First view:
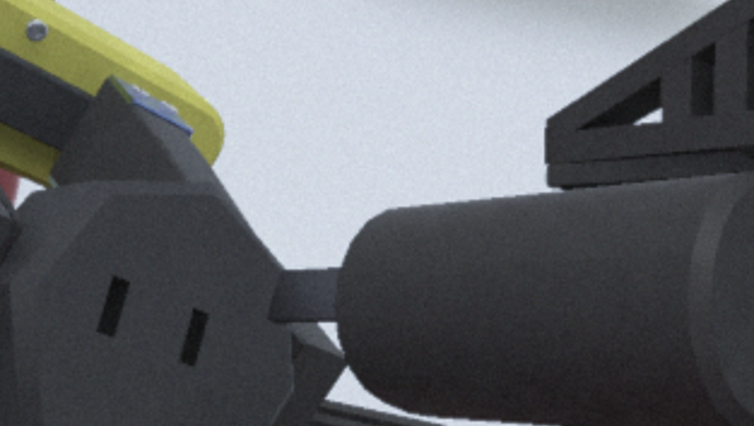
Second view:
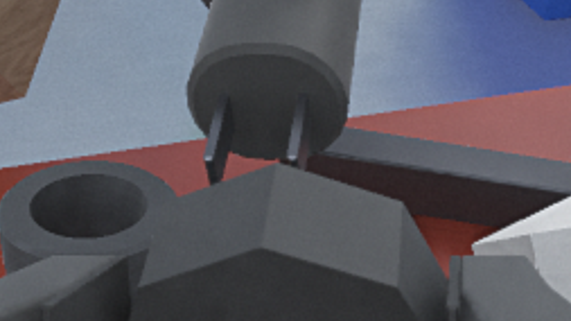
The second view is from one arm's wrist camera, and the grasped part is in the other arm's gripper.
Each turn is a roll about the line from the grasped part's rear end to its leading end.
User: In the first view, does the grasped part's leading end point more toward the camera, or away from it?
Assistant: Away
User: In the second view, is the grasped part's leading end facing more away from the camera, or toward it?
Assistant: Toward
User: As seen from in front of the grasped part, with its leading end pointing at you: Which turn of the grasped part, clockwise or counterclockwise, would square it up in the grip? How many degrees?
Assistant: Clockwise, 19°
